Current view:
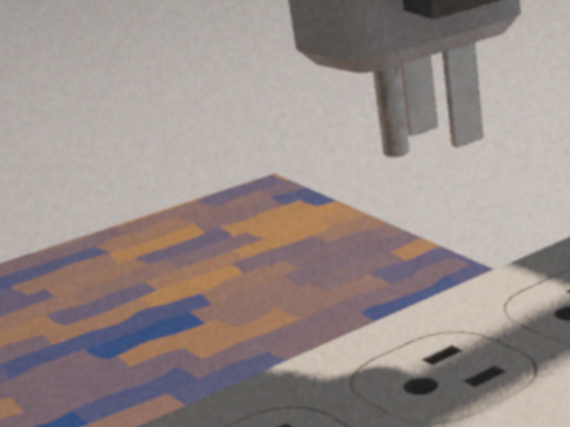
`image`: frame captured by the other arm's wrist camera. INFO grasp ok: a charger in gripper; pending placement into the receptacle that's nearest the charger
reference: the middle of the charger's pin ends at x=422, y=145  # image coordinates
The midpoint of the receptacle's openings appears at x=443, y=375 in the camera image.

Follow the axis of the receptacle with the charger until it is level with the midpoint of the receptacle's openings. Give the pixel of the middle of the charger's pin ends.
x=439, y=374
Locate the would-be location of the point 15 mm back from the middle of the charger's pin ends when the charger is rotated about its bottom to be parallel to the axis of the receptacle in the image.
x=416, y=61
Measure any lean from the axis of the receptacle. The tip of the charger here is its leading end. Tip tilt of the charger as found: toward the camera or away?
As found, the tip is tilted 2.8° toward the camera.
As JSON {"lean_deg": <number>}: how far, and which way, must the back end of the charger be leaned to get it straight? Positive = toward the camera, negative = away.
{"lean_deg": 2.8}
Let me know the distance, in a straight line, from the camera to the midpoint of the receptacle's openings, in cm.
25.0 cm
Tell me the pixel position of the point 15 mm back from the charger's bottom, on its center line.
x=413, y=60
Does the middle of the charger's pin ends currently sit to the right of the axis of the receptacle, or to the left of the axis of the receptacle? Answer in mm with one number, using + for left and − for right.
0.8
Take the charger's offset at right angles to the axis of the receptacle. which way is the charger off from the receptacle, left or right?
left
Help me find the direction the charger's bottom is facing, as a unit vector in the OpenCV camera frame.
[0.11, 0.87, 0.48]
